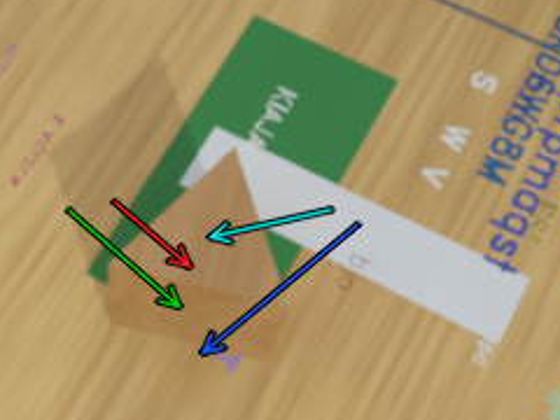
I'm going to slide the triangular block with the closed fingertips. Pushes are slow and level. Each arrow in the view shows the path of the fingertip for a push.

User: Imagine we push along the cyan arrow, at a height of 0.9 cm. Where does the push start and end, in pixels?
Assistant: From (331, 209) to (210, 236)

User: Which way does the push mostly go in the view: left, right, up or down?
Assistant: left

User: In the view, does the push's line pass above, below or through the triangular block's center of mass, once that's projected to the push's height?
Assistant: Above it

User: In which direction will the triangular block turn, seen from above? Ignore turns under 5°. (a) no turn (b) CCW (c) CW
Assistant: b
